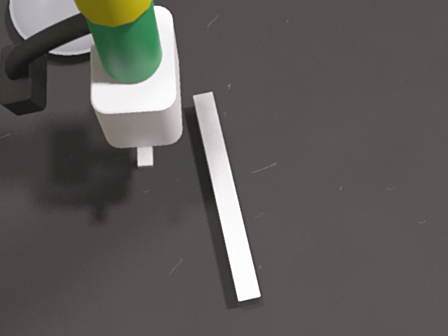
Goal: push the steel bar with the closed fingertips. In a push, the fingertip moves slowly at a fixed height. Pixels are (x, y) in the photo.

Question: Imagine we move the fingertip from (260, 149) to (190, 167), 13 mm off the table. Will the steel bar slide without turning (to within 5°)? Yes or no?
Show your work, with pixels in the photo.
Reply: In the photo, it goes mostly left.
The center of mass is at (225, 196).
The push's line passes above the center of mass.
Pushing left, above the center of mass, turns it counterclockwise.
Answer: No
